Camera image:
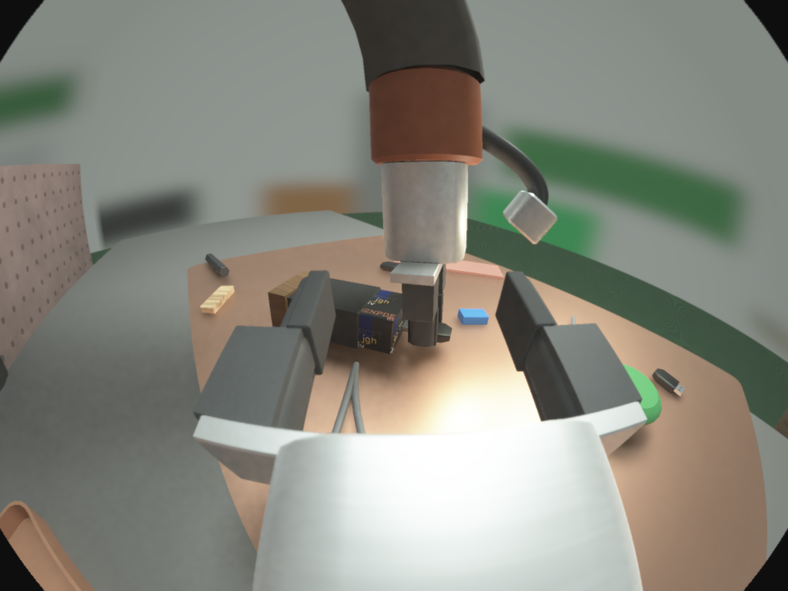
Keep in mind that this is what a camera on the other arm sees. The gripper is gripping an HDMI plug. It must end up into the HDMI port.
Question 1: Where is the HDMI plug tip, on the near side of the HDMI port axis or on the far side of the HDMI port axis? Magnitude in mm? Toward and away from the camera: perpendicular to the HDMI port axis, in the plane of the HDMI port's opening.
Can't tell exactly from this view: somewhere between 4.0 mm to the near side and 14.0 mm to the far side. A closer look or another angle would help.

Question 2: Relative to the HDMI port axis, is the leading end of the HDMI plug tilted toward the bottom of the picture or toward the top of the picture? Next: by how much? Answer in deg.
0°

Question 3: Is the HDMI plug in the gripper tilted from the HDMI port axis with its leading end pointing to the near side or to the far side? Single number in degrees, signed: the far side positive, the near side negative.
0
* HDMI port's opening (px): (401, 324)
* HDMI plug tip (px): (403, 324)
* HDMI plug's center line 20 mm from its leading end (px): (429, 330)
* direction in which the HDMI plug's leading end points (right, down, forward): [-0.96, -0.18, 0.22]
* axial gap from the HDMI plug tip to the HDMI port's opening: 1.6 mm
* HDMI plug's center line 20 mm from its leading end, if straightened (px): (429, 330)
